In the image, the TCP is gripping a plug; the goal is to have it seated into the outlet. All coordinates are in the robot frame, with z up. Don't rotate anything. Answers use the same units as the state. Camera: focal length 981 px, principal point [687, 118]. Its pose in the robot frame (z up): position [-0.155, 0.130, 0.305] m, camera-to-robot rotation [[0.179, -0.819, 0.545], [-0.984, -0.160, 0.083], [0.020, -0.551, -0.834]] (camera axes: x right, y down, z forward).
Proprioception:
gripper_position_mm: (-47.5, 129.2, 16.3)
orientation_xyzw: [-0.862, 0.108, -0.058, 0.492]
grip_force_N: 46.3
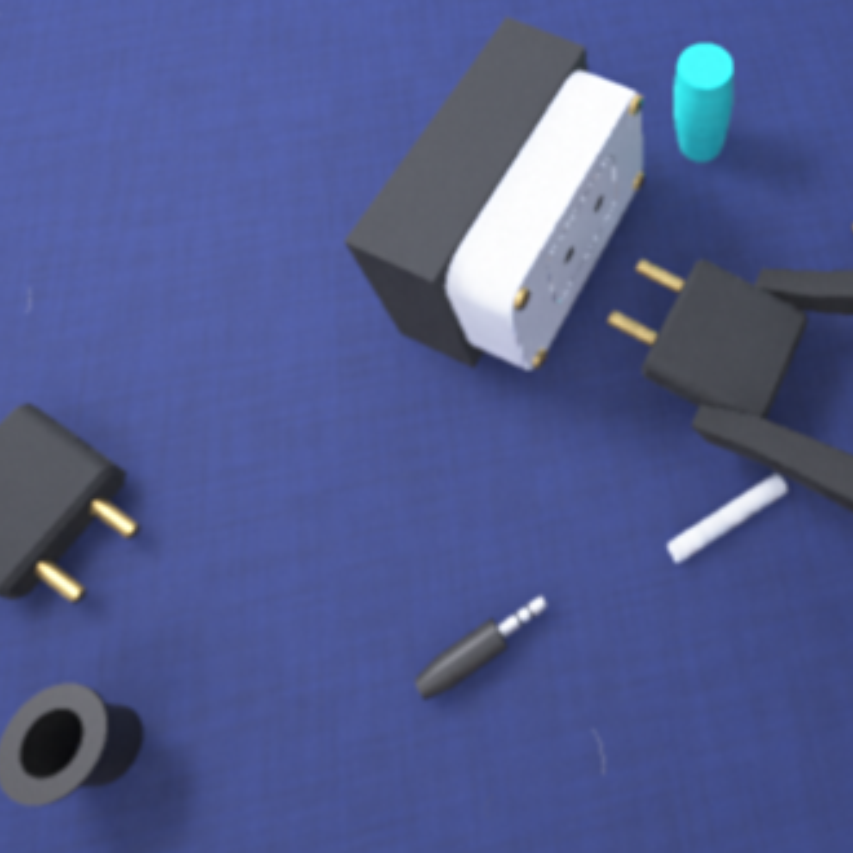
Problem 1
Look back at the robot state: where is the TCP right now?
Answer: (-47.5, 129.2, 16.3)
